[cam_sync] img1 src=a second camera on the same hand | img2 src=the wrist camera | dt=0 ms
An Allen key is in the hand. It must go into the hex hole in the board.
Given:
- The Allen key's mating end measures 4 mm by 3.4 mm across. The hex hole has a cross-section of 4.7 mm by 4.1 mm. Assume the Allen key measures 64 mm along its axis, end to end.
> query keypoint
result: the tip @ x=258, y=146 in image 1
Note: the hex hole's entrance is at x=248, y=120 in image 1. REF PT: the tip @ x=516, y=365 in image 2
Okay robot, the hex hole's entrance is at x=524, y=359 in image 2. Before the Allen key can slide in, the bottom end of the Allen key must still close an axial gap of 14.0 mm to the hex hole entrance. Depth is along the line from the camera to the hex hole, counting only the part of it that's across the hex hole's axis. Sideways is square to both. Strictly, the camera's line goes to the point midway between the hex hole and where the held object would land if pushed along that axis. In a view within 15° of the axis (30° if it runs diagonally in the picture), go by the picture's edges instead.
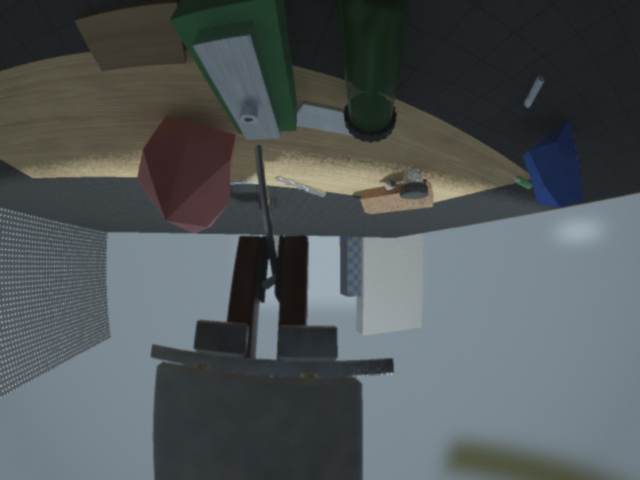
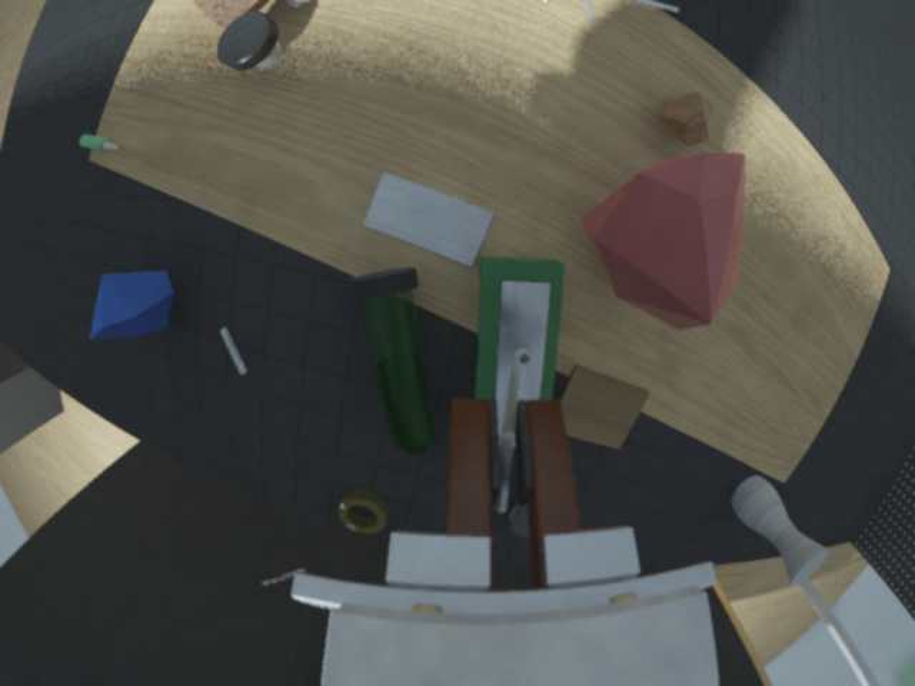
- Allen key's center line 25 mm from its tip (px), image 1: x=264, y=196
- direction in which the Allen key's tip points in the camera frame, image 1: [-0.16, -0.99, 0.03]
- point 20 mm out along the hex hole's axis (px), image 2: x=531, y=376
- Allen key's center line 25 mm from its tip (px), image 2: x=513, y=388
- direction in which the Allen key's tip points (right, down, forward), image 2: [0.19, -0.24, 0.95]
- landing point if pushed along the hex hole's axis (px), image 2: x=512, y=354
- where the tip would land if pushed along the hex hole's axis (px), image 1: x=260, y=121

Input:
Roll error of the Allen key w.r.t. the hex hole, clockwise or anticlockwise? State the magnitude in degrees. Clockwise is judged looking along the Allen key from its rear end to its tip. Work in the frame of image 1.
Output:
Can't tell exactly from this view: somewhere between 16° clockwise and 23° anticlockwise. A closer look or another angle would help.

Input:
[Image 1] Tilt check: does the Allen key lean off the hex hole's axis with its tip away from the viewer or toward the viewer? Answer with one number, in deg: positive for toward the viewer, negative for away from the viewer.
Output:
0

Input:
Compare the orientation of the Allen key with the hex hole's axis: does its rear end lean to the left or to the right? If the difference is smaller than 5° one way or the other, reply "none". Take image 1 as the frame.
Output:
right

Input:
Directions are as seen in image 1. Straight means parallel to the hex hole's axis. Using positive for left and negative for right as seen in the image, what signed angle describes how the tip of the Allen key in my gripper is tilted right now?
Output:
10°

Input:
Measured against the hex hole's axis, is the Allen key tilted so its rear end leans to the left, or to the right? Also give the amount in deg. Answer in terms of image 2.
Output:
7° left

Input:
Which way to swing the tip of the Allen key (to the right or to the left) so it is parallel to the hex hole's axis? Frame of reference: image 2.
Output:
left
